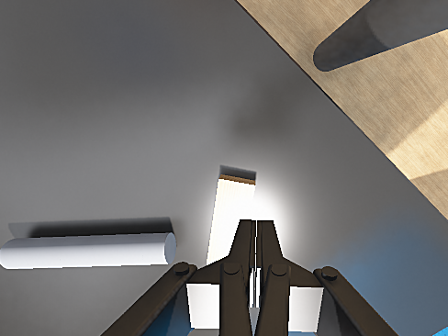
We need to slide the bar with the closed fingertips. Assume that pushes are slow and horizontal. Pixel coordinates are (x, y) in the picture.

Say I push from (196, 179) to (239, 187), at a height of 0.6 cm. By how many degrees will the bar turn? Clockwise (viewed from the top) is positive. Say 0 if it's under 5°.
24

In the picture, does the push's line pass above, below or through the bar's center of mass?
Above it
